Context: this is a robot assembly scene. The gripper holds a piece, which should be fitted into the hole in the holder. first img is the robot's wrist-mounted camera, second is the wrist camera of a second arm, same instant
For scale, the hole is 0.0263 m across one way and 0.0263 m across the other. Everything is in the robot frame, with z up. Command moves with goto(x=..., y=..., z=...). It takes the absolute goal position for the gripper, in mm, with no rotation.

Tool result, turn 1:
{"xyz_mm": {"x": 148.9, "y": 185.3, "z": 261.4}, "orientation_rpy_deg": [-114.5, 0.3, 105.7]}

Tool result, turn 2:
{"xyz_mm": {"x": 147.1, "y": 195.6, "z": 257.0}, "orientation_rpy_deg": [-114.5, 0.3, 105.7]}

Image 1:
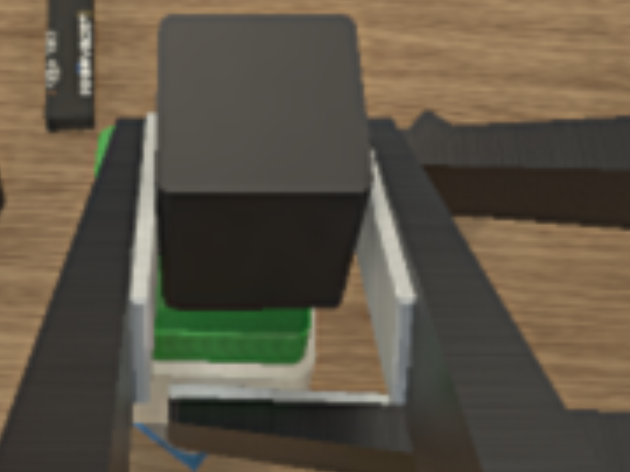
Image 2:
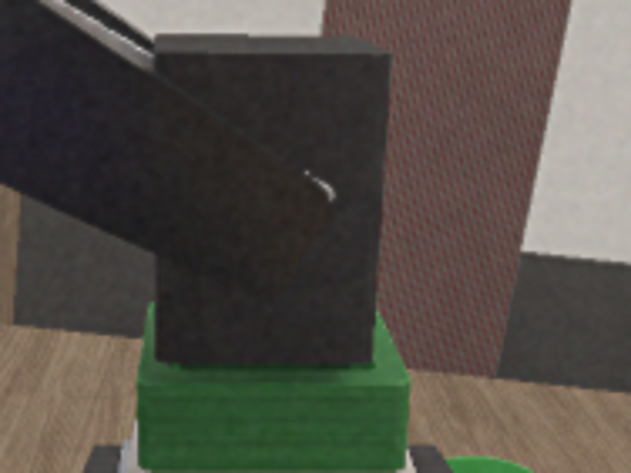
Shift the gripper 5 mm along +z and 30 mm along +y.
goto(x=147.1, y=225.6, z=262.0)
